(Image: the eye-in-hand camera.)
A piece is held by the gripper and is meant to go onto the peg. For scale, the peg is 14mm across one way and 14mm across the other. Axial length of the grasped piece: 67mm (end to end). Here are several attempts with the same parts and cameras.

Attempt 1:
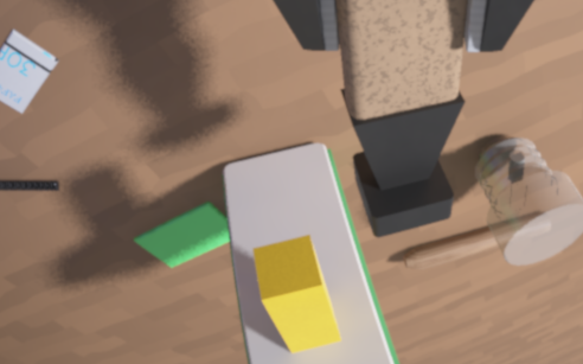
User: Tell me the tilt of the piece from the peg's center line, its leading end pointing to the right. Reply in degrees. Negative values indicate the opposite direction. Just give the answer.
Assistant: -1
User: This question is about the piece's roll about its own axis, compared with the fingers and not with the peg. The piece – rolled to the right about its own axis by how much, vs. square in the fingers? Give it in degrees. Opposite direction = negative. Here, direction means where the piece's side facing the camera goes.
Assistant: 17
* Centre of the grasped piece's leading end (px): (401, 196)
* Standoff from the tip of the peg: 0.7 mm

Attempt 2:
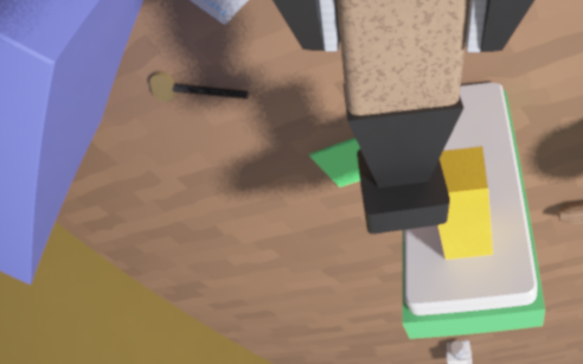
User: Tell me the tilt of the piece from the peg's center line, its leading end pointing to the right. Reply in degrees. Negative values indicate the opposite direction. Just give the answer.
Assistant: -10
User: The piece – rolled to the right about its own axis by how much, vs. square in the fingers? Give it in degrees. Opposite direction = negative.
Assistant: 9
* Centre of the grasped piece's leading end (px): (401, 196)
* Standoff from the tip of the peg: 2.1 mm

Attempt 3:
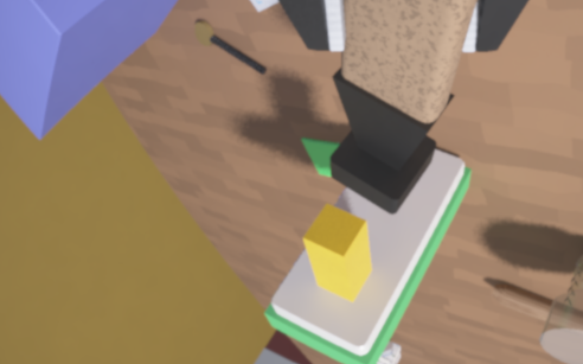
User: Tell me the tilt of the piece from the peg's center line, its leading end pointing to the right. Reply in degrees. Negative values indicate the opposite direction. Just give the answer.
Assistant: -4
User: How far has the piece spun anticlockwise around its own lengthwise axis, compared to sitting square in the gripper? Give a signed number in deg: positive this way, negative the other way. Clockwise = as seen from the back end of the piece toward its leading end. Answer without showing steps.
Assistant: -32
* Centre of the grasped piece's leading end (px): (381, 167)
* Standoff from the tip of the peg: 29.9 mm

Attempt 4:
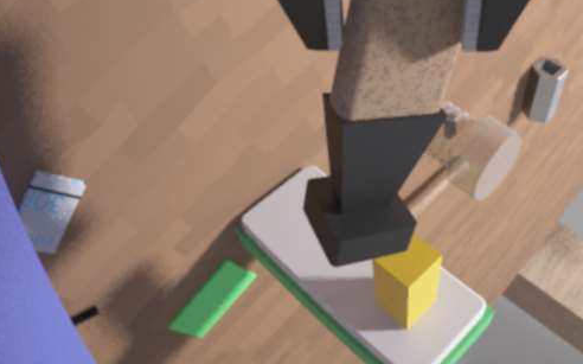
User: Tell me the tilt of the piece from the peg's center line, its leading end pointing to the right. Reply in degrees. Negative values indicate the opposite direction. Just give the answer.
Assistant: -14
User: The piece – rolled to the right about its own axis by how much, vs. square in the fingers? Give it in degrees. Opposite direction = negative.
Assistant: 28
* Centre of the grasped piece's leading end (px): (354, 229)
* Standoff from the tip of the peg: 28.7 mm

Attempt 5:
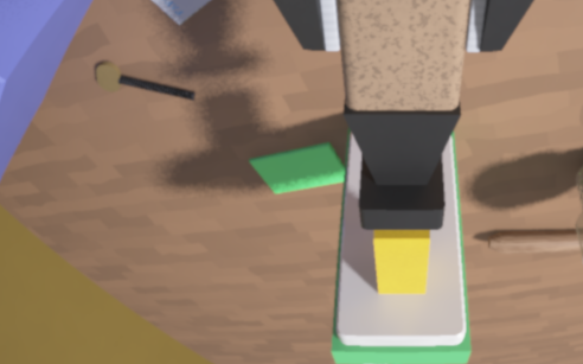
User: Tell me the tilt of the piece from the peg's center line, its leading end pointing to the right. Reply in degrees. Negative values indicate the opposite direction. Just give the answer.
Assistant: 0
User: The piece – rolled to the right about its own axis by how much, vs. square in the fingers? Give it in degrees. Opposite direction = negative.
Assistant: 0
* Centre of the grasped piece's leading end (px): (401, 196)
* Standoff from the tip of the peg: 8.3 mm

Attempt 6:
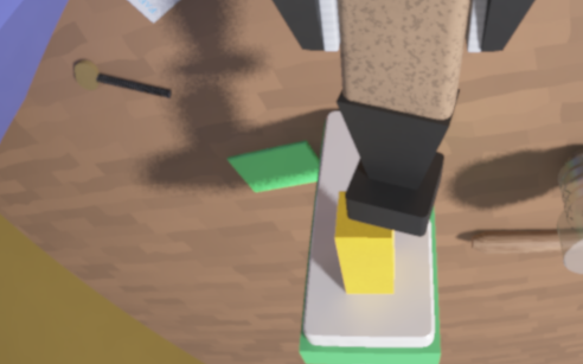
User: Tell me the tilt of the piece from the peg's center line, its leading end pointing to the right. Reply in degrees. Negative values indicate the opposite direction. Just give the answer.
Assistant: -2
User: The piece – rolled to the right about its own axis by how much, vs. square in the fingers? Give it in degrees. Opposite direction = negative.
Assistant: -15
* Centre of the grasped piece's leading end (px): (395, 196)
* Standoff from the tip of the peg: 5.8 mm

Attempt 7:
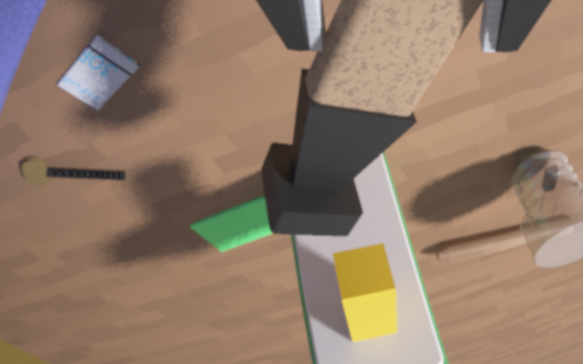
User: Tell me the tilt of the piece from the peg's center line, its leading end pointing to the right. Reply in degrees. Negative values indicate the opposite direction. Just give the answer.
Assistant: -26
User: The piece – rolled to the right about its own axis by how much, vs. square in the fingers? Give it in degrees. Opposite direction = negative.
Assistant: 18
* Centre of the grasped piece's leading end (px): (304, 201)
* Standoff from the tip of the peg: 23.1 mm
